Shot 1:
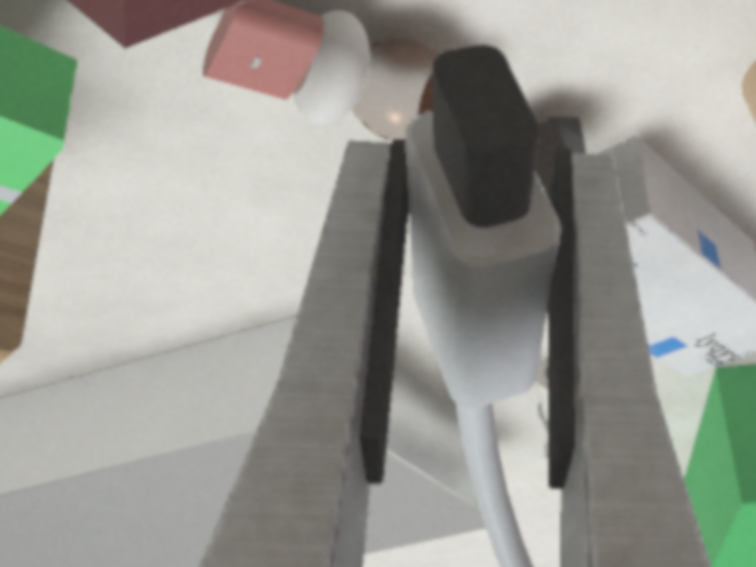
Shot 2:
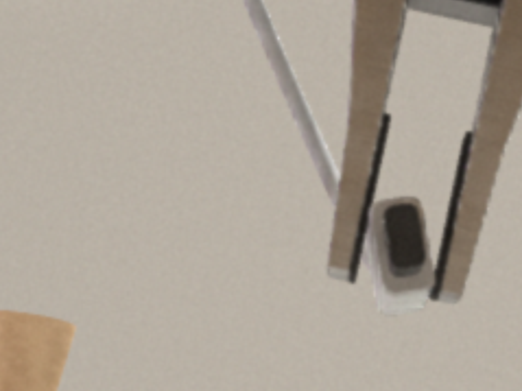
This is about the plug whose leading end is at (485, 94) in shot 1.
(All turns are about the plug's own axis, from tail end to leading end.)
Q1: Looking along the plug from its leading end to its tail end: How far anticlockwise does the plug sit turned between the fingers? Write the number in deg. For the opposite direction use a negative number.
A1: +21.3

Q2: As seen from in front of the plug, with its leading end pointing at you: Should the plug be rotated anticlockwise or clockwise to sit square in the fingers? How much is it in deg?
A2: clockwise, 21.3°

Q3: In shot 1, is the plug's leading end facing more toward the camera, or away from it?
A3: toward

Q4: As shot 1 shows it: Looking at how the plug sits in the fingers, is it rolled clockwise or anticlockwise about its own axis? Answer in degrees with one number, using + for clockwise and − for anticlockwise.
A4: -21.3

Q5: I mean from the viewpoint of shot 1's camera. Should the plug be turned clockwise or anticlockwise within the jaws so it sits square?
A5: clockwise

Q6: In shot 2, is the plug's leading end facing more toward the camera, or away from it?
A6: toward
